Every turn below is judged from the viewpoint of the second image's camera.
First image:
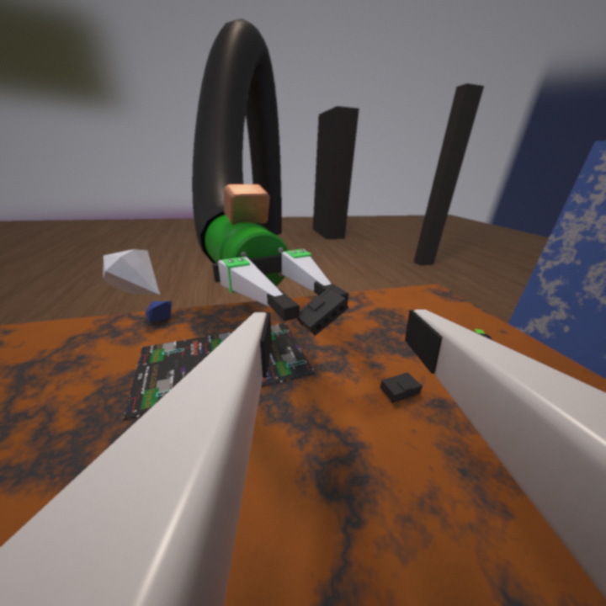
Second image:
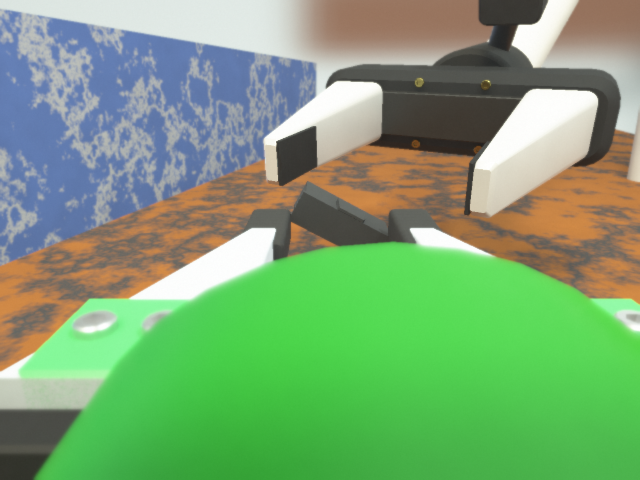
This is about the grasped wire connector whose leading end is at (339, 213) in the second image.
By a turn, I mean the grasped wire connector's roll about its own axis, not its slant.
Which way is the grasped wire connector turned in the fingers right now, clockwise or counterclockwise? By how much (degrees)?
29° clockwise

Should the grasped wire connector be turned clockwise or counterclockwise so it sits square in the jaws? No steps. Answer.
counterclockwise
